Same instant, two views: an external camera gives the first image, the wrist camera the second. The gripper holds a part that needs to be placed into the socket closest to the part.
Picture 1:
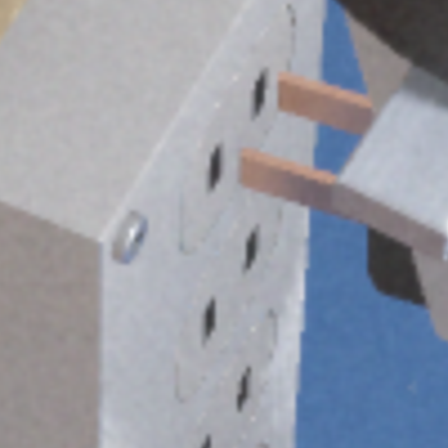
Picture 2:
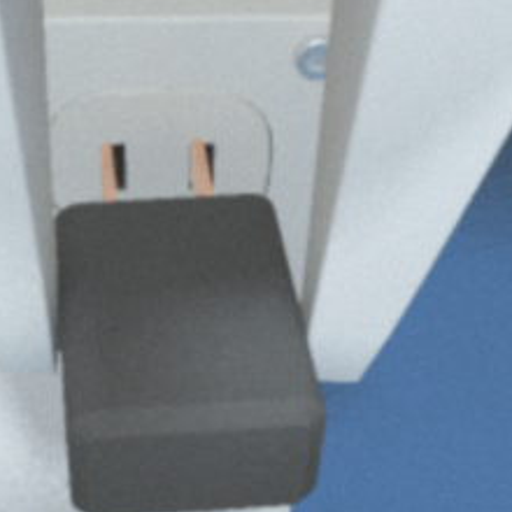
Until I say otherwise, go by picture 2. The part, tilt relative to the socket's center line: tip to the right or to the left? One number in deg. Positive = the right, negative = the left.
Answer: -4
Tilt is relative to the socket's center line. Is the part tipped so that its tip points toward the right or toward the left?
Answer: Its tip points toward the left.
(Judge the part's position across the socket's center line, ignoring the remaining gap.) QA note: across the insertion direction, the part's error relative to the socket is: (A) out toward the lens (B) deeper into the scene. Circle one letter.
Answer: A
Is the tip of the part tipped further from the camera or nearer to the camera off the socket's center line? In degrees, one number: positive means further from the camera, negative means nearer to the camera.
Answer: 3
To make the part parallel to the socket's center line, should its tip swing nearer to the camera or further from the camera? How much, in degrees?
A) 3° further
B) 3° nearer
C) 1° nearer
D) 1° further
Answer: B
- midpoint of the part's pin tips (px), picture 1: (259, 127)
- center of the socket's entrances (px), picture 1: (237, 130)
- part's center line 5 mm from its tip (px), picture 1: (297, 139)
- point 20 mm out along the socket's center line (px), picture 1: (382, 190)
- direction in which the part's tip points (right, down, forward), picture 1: [-0.94, -0.30, 0.15]
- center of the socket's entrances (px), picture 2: (157, 167)
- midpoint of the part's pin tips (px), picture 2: (150, 158)
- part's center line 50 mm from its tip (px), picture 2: (188, 415)
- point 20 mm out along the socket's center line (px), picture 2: (160, 261)
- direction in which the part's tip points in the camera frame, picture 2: [-0.08, -0.74, 0.67]
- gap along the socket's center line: 3.4 mm
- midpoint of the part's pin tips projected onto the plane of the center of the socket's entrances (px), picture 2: (150, 143)
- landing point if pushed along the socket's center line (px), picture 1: (234, 117)
